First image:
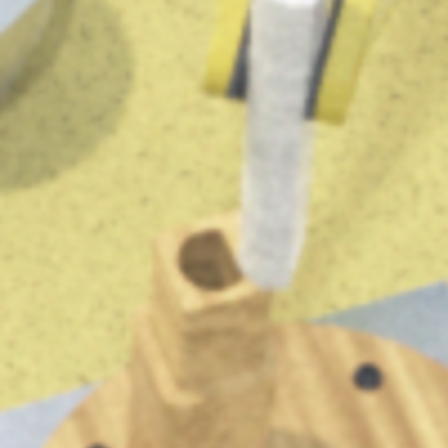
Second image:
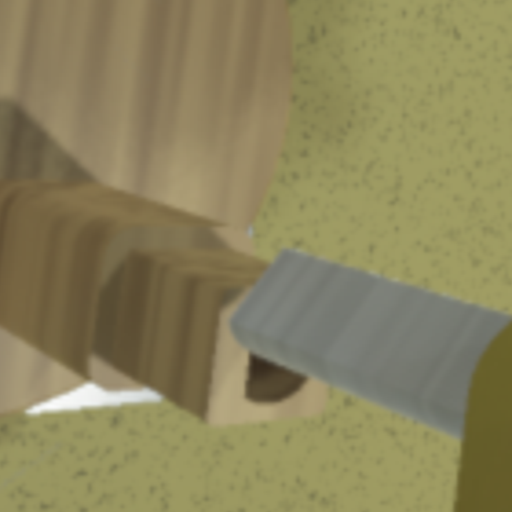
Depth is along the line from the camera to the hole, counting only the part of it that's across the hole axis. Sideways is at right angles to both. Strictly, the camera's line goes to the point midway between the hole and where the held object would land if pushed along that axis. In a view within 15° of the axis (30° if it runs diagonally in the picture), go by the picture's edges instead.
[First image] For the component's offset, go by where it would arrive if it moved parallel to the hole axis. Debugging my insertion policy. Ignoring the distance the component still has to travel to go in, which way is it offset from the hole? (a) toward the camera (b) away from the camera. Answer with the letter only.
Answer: a
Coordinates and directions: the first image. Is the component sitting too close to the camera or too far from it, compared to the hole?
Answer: Too close
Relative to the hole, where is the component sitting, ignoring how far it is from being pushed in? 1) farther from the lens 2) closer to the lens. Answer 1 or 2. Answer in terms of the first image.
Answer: 2
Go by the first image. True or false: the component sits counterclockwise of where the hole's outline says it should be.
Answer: False.
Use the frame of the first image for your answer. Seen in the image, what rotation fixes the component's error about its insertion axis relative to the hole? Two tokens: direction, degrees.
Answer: anticlockwise 37
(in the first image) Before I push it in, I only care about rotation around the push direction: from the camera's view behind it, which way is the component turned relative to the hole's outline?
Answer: Clockwise
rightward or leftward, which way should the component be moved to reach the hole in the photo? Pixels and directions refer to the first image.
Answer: leftward
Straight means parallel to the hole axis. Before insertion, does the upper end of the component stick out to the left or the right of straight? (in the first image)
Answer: left
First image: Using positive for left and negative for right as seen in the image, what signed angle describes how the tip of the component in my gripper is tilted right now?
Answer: -2°
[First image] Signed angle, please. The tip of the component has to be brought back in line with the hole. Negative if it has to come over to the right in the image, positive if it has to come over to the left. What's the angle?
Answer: 2°
